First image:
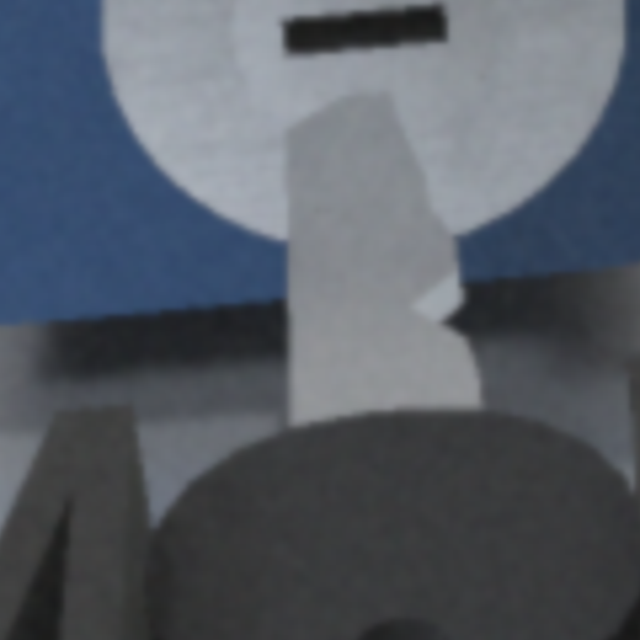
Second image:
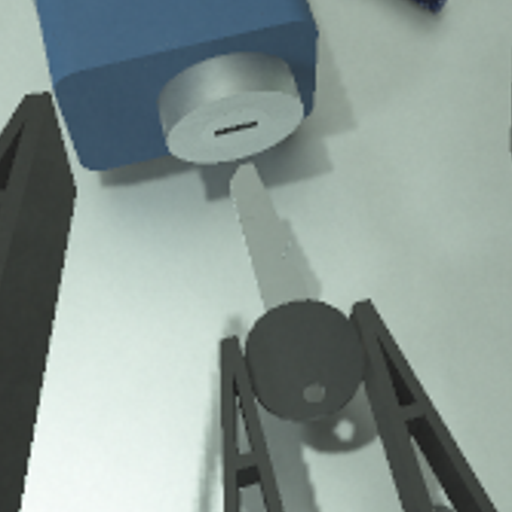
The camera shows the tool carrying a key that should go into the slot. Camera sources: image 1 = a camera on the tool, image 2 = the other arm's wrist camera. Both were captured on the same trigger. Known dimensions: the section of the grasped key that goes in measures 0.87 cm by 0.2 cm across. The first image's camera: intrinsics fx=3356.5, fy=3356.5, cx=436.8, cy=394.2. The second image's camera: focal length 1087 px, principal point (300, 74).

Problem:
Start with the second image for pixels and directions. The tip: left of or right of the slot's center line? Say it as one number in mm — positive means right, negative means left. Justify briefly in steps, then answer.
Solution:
Tip at (246, 165), slot at (236, 128)
Gap along the axis ≈ 8.8 mm
Pushed straight in, it lands at (235, 128)
Its miss has a component of 0.4 px left
Scale that way ≈ 4.89 px/mm
Offset = 0.4 / 4.89 = 0.1 mm
=> -0.1

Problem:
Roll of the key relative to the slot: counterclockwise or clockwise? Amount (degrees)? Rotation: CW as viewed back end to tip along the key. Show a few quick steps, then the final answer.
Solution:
Across its tip, its midline runs from (240, 167) to (252, 164)
Matched to the slot, that would run from (240, 167) to (252, 164)
So it's rolled about 0°
=> 0°
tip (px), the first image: (368, 110)
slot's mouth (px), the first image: (365, 29)
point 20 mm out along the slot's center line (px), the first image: (376, 220)
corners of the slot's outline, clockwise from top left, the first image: (280, 18), (445, 2), (449, 41), (285, 57)
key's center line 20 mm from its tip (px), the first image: (381, 316)
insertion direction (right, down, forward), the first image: [-0.05, -0.57, 0.82]
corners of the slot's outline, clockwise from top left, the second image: (214, 131), (257, 120), (257, 125), (214, 136)
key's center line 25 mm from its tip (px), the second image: (280, 280)
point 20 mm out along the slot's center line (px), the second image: (261, 215)
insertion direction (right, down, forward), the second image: [-0.28, -0.83, 0.48]
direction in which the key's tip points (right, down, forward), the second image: [-0.28, -0.83, 0.48]
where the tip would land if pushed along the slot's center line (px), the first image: (363, 30)
